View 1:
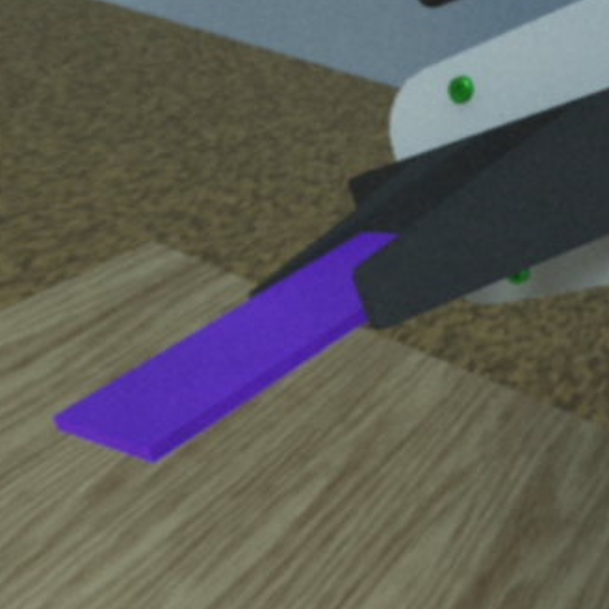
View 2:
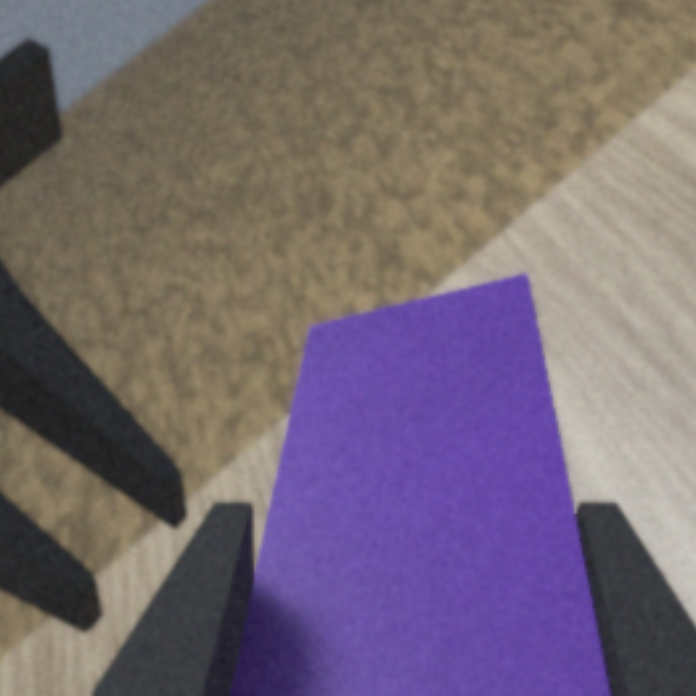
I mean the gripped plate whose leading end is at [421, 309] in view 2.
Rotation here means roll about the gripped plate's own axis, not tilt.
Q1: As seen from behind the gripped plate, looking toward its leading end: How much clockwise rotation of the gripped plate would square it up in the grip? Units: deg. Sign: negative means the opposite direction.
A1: 14
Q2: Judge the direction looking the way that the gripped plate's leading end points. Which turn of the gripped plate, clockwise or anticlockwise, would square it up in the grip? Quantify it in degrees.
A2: 14° clockwise
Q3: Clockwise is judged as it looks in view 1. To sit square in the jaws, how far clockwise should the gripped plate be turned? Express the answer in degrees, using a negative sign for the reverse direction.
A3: -14
